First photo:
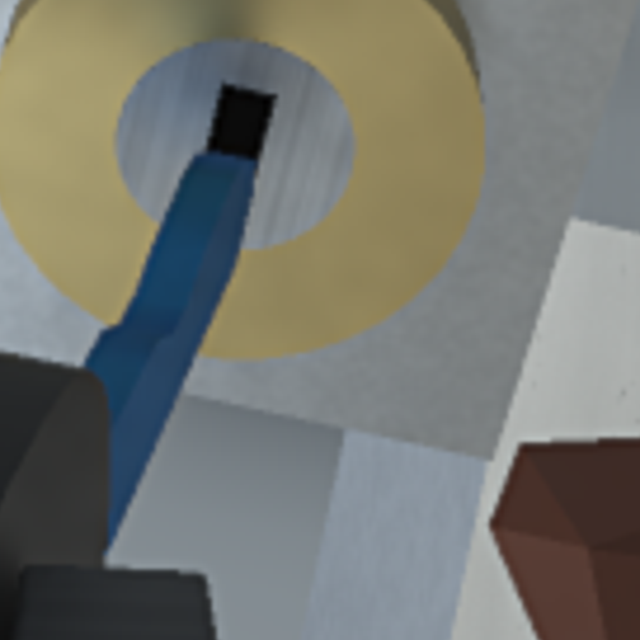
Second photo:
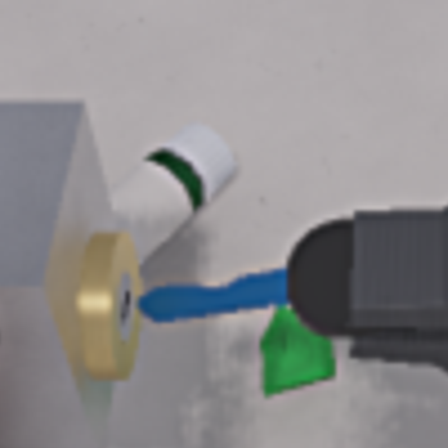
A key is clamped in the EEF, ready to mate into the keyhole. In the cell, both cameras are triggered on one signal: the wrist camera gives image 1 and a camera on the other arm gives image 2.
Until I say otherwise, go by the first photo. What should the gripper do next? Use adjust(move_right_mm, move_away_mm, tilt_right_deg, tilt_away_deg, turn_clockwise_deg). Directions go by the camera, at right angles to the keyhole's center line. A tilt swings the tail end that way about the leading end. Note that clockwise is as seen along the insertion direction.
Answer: adjust(0.1, -0.1, 11, 3, 9)
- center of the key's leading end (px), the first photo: (231, 173)
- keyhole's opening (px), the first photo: (234, 146)
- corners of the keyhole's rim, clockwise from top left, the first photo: (221, 82), (277, 94), (247, 208), (192, 196)
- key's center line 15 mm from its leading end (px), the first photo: (149, 339)
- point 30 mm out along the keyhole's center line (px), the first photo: (199, 573)
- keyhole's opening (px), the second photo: (125, 306)
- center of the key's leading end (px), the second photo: (139, 306)
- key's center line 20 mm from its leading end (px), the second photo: (250, 290)
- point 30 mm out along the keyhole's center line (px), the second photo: (298, 306)
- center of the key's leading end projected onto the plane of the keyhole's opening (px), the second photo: (125, 306)
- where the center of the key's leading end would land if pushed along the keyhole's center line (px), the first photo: (233, 147)
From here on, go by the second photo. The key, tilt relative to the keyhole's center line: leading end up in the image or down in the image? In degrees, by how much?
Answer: 7.8° down
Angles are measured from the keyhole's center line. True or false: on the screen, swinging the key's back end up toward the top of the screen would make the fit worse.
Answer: True
